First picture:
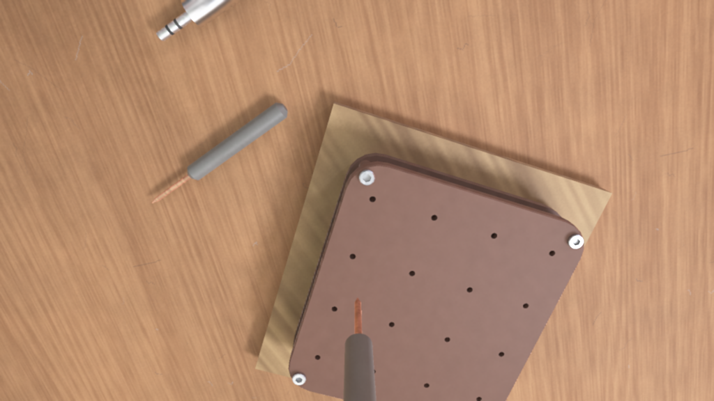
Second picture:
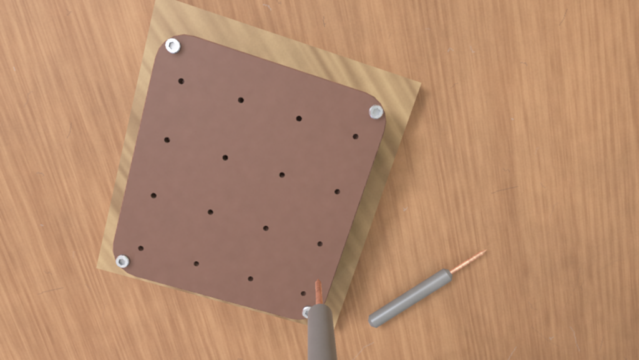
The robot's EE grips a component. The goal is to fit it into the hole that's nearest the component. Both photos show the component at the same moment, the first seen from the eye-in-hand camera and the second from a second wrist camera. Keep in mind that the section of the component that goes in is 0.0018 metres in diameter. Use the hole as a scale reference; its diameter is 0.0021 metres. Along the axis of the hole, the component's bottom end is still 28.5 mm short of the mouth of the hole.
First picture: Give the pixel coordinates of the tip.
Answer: [357, 297]
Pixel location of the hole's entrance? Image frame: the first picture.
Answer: [352, 256]
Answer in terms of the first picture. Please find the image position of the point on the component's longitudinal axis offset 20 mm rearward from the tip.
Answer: [358, 342]
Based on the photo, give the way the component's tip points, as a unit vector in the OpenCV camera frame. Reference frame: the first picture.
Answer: [-0.01, -0.31, 0.95]
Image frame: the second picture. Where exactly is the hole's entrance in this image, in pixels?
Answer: [319, 244]
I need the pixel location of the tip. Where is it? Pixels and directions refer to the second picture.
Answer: [318, 279]
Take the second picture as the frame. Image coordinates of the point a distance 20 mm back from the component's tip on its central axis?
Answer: [319, 313]
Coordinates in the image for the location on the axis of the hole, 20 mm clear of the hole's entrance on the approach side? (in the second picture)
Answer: [321, 265]
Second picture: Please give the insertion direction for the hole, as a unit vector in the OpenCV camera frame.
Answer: [-0.03, -0.20, 0.98]
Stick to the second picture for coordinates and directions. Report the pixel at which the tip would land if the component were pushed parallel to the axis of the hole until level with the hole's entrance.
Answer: [316, 246]
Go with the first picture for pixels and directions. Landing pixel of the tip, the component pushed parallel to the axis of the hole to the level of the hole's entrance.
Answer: [356, 254]
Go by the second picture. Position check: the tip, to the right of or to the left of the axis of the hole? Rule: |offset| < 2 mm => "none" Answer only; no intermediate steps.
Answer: none
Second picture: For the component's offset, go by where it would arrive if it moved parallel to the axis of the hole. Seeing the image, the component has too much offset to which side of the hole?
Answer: The left
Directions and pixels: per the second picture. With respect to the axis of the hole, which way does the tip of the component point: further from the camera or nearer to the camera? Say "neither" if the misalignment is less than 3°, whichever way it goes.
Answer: neither
